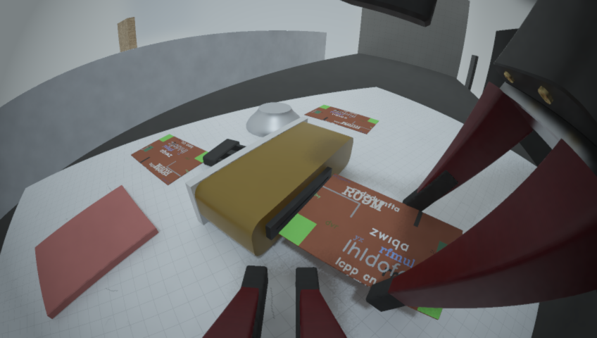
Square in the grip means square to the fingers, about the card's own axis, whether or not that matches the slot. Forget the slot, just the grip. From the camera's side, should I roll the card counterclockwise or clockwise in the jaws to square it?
clockwise

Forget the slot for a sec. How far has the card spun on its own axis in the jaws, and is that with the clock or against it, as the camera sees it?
6.7 degrees against the clock

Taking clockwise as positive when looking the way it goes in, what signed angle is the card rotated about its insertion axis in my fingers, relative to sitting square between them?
-6.7°

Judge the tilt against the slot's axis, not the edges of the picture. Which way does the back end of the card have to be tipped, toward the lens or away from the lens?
Away from the lens

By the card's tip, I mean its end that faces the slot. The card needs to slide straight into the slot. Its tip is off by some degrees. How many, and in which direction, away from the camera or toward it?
2.4 degrees, away from the camera.

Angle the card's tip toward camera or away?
toward

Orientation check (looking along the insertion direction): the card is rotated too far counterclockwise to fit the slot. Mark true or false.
True

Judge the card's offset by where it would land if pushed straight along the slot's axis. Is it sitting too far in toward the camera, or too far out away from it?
Too far in toward the camera
